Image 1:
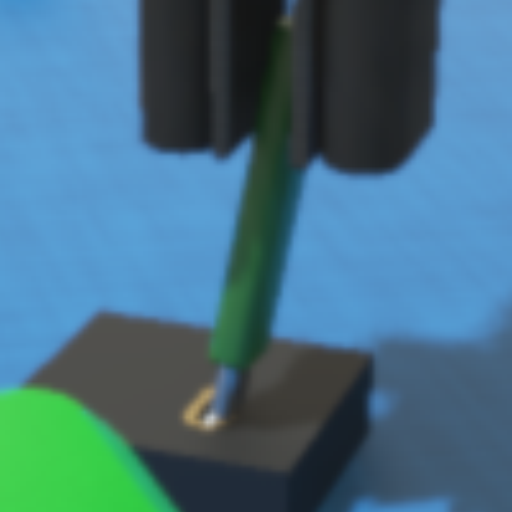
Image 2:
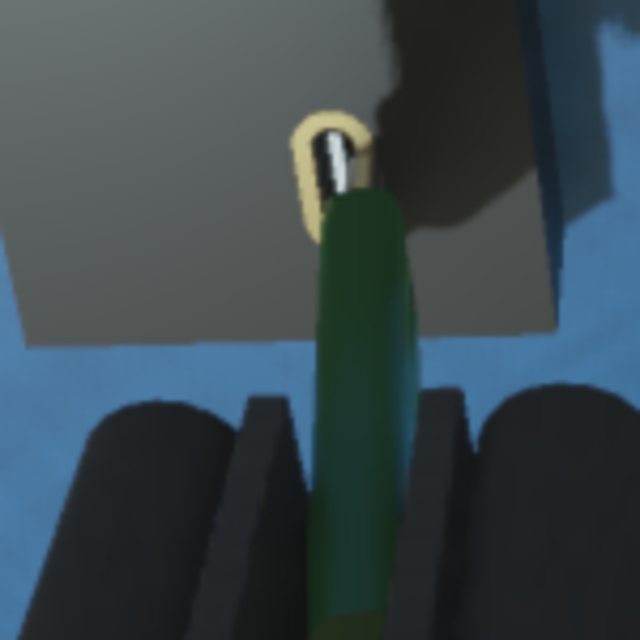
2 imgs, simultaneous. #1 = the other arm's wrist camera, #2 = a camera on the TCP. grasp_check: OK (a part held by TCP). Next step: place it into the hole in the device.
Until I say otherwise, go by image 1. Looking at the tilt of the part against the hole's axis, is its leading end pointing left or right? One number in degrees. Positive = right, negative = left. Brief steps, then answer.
Leading end at (226, 409)
30 mm back along its center line: (277, 165)
If it were straight, that would be at (227, 167)
The difference has a component of 50.7 px right
At about 8.92 px/mm, that's 50.7 / 8.92 = 5.7 mm
Its tail end leans asin(5.7 / 30) = 11° that way, so its leading end points left
Final answer: -11

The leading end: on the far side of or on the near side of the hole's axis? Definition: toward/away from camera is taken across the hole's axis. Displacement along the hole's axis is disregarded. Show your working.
Image 1: leading end at (226, 409), hole at (216, 406)
Image 2: leading end at (369, 209), hole at (339, 183)
Let g be the gap along the axis, d the offset away from image 1's camera, and s the offset to the right in image 1
s ≈ 1.3 mm
In image 1 it looks -0.3 mm out along the axis: 0.9 g + 0.44 d = -0.3
In image 2 it looks 1.2 mm out along the axis: 0.61 g - 0.62 d - 0.5 s = 1.2
Solving: g = 0.8 mm, d = -2.2 mm
Final answer: Near side

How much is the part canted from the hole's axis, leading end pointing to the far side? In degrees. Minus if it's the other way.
-5
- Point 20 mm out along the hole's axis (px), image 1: (216, 250)
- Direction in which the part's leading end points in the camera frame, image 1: [-0.20, 0.87, 0.45]
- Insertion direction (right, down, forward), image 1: [-0.01, 0.85, 0.53]
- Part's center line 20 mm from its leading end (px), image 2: (370, 382)
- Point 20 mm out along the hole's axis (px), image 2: (289, 395)
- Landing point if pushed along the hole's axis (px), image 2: (371, 202)
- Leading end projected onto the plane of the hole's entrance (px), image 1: (226, 414)
